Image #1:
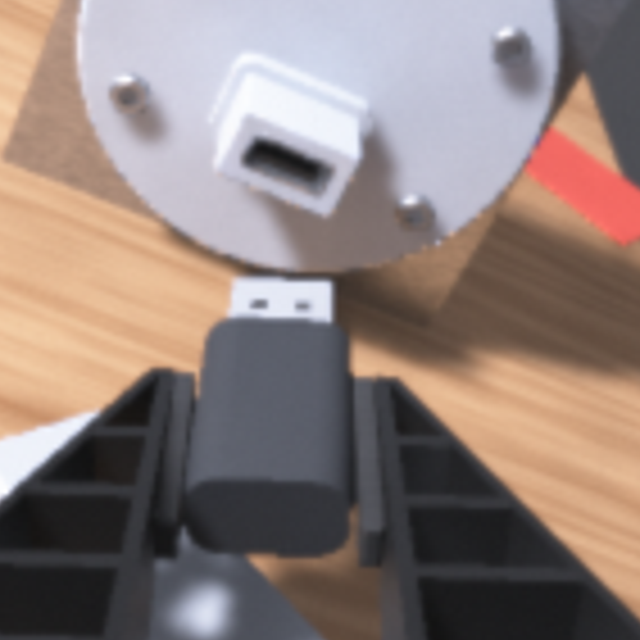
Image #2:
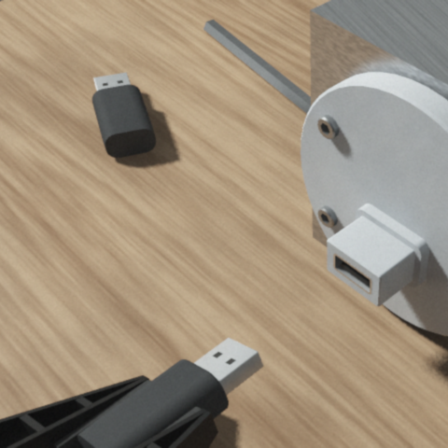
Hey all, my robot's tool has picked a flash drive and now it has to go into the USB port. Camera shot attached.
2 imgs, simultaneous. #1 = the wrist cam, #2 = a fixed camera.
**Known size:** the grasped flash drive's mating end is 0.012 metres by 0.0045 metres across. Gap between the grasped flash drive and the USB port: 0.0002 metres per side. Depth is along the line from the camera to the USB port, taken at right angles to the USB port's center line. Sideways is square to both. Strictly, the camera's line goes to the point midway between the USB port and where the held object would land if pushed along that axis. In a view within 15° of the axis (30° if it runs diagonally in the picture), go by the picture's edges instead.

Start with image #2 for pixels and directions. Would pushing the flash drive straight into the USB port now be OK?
Not yet. Turn the flash drive 22 degrees clockwise, as seen from its tail end. Then slide it straight in.
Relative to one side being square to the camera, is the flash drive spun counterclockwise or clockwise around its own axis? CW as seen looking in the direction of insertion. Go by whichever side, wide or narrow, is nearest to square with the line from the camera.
clockwise
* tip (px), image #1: [282, 294]
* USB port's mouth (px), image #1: [287, 165]
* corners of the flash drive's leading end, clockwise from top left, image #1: [234, 276], [331, 281], [329, 311], [233, 307]
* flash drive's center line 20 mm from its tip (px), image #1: [275, 394]
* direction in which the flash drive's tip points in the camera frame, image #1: [0.03, -0.53, 0.84]
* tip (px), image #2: [246, 351]
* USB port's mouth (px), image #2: [352, 273]
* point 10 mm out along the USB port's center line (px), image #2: [324, 294]
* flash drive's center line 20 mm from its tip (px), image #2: [177, 403]
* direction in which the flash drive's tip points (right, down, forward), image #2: [0.68, -0.50, 0.54]
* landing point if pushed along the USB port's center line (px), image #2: [352, 273]
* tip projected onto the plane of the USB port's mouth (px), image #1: [288, 164]
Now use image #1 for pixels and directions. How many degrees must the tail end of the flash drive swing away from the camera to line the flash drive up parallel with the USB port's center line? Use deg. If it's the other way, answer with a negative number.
-1
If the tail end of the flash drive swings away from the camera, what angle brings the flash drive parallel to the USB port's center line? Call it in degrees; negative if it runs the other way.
-1
